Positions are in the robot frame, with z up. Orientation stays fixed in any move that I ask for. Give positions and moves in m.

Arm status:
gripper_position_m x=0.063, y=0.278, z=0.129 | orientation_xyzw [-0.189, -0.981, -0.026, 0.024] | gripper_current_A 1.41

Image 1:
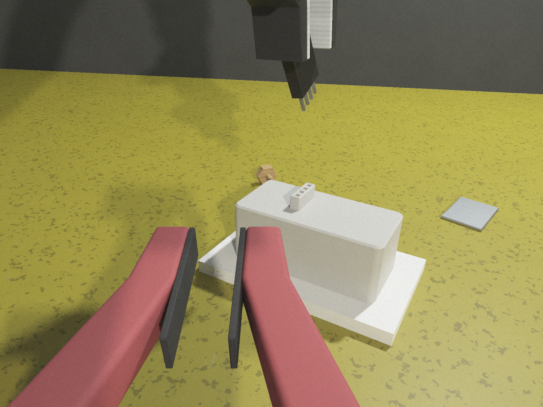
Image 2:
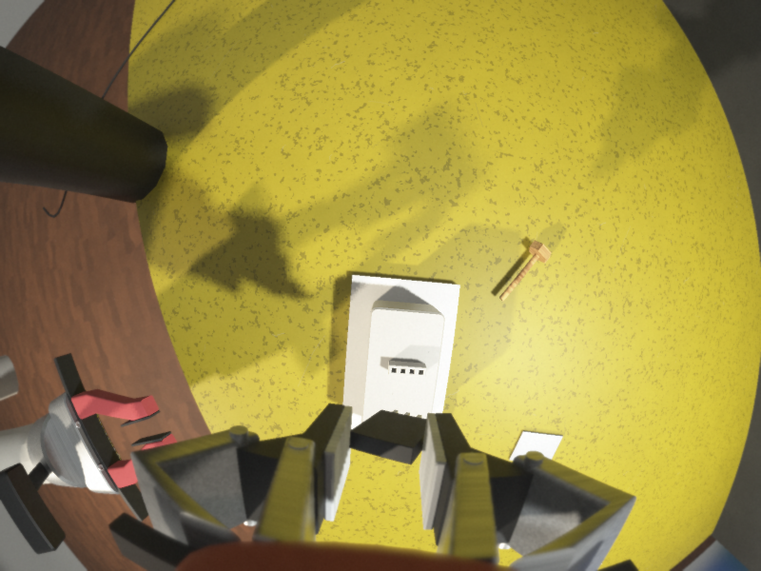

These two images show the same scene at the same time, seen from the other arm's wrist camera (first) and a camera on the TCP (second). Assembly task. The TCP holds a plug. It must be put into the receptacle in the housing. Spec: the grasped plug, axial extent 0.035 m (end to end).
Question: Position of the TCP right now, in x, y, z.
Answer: x=0.063, y=0.278, z=0.129
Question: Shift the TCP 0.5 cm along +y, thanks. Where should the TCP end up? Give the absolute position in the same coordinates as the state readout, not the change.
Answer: x=0.063, y=0.283, z=0.129
